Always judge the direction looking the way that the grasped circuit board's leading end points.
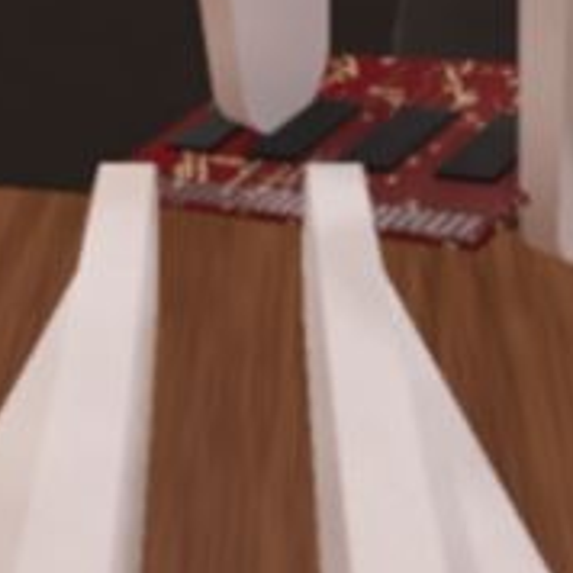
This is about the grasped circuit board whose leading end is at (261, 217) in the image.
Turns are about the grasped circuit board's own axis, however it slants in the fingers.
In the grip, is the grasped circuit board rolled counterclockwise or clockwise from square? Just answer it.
Clockwise
